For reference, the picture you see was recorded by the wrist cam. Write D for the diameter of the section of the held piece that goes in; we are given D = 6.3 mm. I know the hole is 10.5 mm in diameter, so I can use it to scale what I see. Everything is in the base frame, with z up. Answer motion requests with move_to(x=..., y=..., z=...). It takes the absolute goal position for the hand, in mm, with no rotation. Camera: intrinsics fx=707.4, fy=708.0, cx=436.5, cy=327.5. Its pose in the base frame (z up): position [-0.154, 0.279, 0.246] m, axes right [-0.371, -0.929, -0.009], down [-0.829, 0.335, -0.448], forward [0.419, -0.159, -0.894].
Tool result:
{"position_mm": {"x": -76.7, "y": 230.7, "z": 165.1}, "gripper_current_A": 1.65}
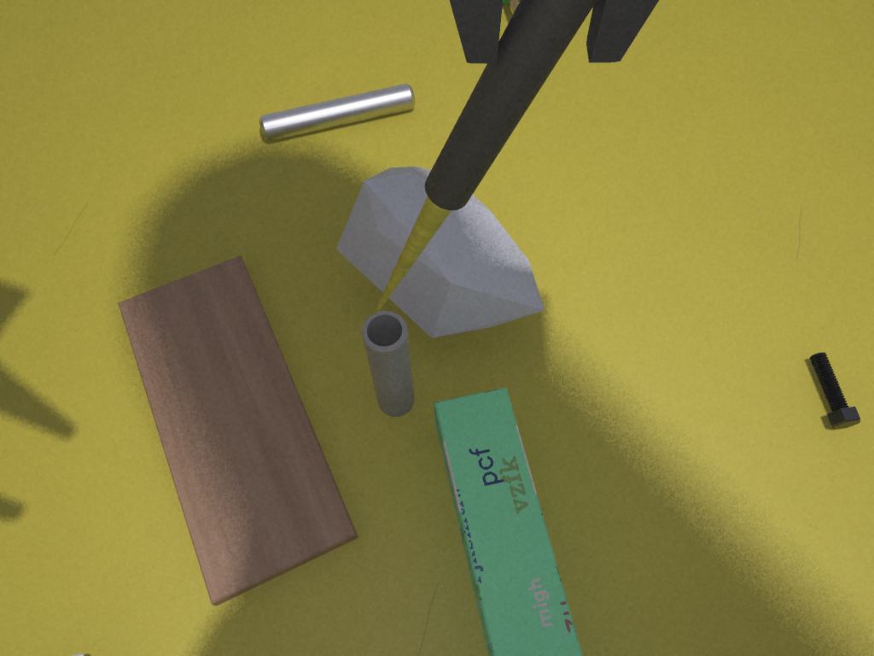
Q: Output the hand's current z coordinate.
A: 165.1 mm
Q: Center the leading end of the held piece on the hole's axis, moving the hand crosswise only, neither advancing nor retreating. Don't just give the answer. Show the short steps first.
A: Now at {"x": -76.7, "y": 230.7, "z": 165.1}
Move by {"x": 3.2, "y": -1.3, "z": 0.0}
x: -76.7 + 3.2 = -73.5
y: 230.7 - 1.3 = 229.4
z: 165.1 + 0.0 = 165.1
Final answer: move_to(x=-73.5, y=229.4, z=165.1)
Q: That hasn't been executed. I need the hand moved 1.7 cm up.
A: move_to(x=-76.7, y=230.7, z=182.1)
